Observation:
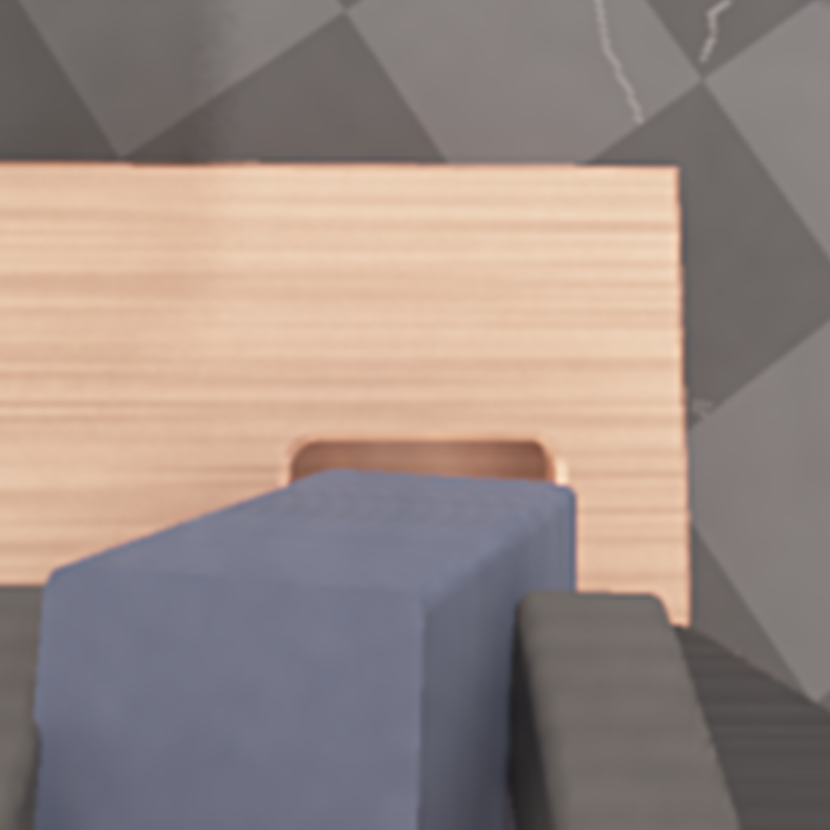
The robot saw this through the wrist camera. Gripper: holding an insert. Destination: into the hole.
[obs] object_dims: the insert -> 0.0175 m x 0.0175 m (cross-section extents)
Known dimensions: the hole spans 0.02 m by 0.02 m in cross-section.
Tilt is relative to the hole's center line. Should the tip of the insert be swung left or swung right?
It should be swung left.

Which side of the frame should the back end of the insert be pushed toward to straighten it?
Right

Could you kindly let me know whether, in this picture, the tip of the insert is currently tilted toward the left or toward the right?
The tip is tilted toward the right.
